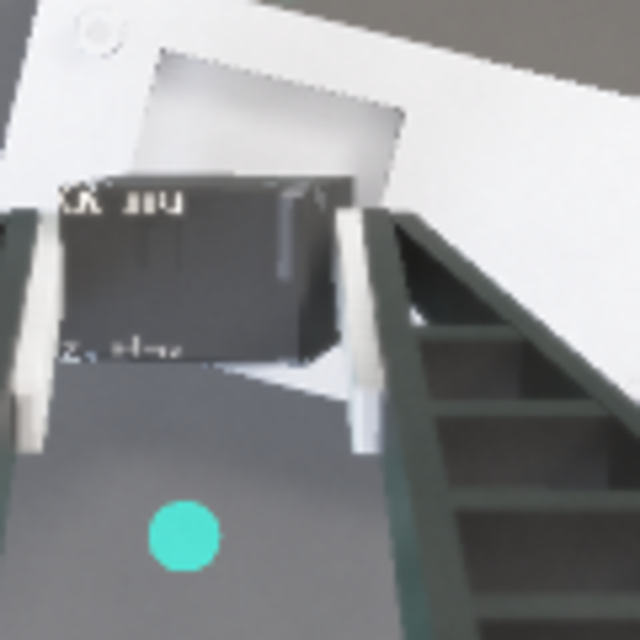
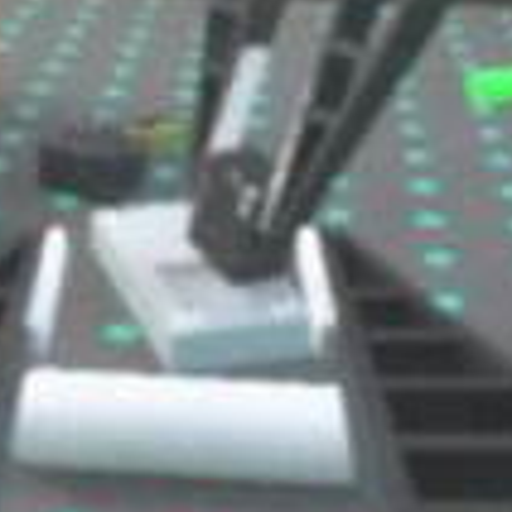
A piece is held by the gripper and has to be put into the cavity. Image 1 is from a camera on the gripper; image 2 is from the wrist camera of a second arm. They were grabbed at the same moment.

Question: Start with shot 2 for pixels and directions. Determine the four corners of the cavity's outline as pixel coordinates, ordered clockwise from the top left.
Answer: [151, 263], [219, 256], [253, 298], [181, 306]
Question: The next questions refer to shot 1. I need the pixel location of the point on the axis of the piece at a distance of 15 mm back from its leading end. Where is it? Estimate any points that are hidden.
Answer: [201, 268]
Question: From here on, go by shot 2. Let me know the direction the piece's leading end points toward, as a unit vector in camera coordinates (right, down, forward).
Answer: [-0.14, 0.79, 0.59]
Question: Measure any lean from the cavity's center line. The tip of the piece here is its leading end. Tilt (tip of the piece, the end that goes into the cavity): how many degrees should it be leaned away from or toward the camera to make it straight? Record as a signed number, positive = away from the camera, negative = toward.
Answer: -8°
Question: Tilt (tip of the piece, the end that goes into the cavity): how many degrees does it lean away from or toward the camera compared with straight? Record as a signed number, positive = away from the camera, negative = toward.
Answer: 8°
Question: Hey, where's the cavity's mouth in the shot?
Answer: [201, 280]
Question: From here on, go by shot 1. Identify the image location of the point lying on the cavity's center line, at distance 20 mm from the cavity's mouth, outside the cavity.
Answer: [260, 171]
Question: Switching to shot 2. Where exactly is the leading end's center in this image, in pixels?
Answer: [234, 260]
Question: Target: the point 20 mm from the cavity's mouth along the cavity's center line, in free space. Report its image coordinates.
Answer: [204, 192]
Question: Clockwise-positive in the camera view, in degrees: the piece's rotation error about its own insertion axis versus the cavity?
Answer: -14°
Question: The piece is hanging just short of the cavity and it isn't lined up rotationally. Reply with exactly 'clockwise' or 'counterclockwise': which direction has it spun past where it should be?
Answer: counterclockwise
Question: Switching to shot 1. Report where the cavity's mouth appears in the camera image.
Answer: [260, 168]
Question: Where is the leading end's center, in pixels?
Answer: [240, 253]
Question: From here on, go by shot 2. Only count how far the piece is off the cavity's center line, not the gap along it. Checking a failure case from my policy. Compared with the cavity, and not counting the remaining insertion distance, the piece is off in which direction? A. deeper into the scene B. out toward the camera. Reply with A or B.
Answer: A
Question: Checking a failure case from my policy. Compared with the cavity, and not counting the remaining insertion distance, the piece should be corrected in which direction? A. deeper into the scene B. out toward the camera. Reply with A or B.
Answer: B
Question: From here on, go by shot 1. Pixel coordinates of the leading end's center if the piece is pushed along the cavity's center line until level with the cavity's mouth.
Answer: [240, 251]
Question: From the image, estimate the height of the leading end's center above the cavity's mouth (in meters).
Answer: 0.0038
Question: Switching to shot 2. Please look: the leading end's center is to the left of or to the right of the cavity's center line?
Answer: right
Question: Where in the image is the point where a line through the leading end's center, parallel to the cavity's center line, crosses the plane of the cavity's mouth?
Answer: [233, 276]
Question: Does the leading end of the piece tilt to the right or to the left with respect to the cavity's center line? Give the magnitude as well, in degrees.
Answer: 8° left
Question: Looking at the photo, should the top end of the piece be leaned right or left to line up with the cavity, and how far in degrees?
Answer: Left, 8°
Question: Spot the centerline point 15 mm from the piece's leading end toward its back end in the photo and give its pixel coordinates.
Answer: [247, 199]
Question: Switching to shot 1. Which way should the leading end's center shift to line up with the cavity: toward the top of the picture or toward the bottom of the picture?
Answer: up
